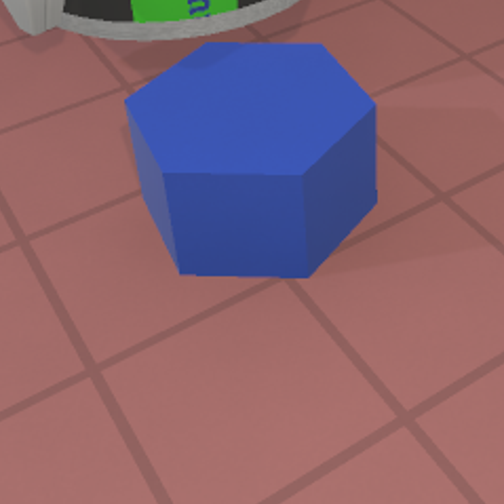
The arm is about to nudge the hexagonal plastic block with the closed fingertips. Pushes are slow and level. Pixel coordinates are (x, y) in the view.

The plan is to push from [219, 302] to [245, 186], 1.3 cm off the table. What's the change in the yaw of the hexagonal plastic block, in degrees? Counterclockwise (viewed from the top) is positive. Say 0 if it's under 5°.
0
